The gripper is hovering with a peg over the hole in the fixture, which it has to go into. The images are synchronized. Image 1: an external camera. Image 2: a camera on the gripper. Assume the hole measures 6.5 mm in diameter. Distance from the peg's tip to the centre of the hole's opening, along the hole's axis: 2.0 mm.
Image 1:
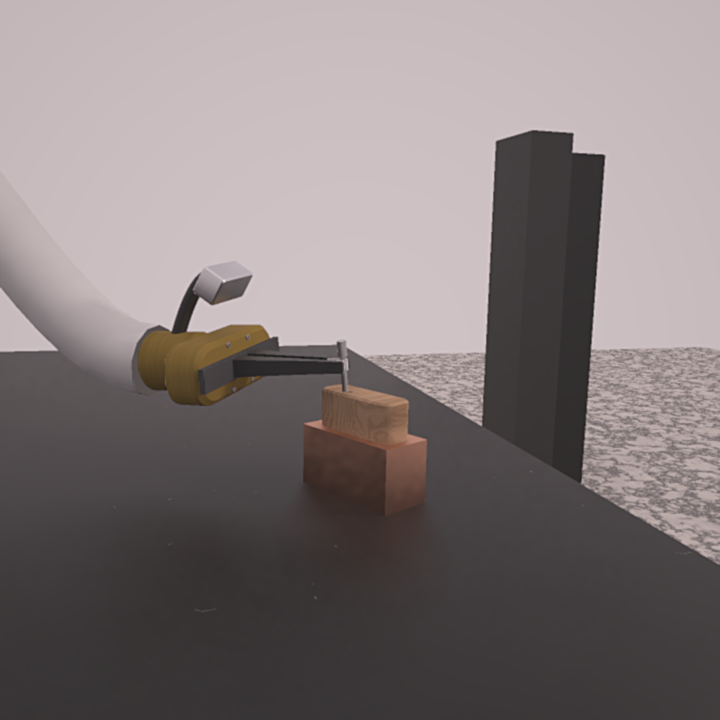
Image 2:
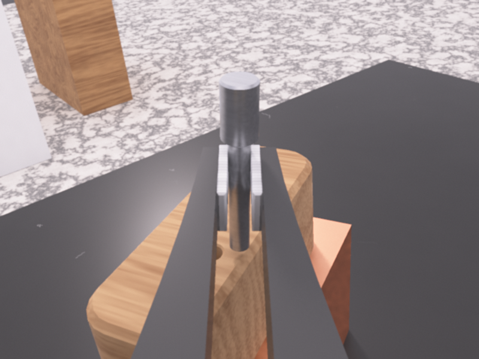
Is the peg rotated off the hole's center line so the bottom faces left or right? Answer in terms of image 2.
left
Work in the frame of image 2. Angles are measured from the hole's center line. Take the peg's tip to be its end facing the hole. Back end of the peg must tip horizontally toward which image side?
Left
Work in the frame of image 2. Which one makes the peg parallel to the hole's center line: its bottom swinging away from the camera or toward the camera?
toward
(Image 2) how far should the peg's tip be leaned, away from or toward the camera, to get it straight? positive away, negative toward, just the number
-4°
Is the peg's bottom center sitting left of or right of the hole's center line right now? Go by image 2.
right
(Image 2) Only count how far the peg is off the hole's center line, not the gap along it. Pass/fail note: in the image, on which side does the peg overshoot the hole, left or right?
Right
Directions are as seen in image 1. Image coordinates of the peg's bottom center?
(345, 391)
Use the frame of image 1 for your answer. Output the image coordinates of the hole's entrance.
(348, 391)
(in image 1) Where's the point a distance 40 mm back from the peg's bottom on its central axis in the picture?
(341, 346)
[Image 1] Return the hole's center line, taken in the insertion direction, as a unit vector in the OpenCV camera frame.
[-0.02, 0.99, 0.15]
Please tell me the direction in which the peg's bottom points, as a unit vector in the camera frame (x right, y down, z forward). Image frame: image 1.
[0.07, 0.97, 0.22]
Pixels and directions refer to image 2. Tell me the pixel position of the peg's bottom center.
(239, 244)
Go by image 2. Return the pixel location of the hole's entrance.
(210, 252)
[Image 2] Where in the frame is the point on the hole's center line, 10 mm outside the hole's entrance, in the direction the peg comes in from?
(205, 220)
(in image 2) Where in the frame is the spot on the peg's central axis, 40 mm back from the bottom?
(239, 102)
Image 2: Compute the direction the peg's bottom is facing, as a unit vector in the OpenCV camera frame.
[0.00, 0.82, 0.57]
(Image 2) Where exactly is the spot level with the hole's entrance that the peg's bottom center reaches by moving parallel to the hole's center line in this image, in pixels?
(240, 250)
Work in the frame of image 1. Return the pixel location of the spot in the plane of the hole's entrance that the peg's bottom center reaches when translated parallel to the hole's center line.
(345, 393)
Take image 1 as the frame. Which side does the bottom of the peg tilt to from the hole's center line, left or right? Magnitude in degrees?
right, 5°
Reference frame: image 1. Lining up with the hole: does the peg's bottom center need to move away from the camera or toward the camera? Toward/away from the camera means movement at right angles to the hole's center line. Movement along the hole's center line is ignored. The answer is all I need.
away
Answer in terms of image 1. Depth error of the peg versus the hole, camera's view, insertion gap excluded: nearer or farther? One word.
nearer
